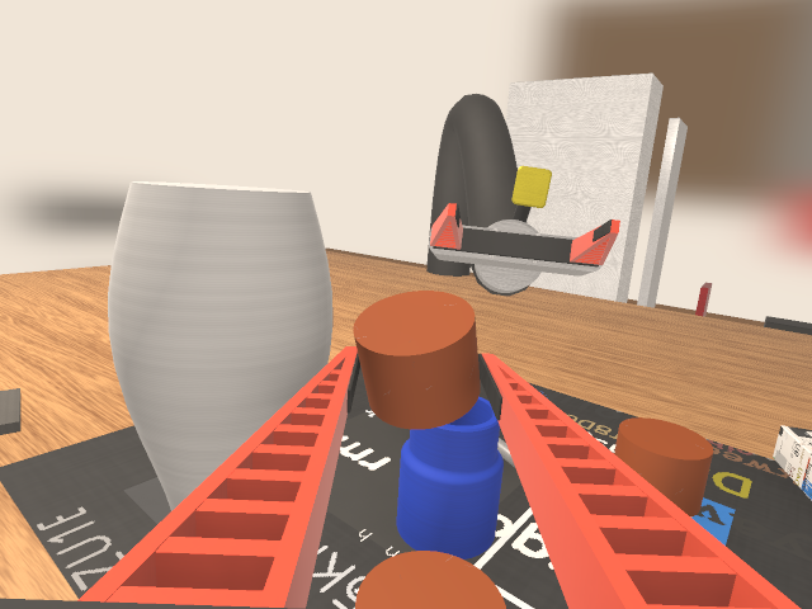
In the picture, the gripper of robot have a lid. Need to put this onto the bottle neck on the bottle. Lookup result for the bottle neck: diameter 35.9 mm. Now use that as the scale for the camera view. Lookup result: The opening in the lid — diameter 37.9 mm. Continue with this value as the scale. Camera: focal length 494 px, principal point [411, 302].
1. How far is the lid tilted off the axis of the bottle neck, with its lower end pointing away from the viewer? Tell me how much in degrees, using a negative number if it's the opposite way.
17
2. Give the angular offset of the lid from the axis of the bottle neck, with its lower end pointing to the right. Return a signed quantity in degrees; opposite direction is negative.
9
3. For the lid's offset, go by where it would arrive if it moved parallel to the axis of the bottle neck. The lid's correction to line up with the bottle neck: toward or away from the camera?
Away
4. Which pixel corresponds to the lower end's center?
[424, 389]
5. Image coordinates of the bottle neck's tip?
[456, 408]
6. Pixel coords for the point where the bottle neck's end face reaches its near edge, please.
[456, 428]
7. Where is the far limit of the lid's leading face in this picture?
[425, 356]
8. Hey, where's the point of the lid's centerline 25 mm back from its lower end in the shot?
[415, 332]
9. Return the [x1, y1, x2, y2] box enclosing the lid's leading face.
[368, 356, 480, 430]
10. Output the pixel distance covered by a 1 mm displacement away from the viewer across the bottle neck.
1.1
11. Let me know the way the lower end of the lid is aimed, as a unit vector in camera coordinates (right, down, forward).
[0.13, 0.87, 0.48]
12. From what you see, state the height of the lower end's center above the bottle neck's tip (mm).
14.2 mm
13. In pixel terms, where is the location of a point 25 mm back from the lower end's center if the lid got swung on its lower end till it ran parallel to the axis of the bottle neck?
[429, 323]
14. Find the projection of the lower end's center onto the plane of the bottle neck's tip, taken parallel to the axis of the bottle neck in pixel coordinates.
[421, 425]
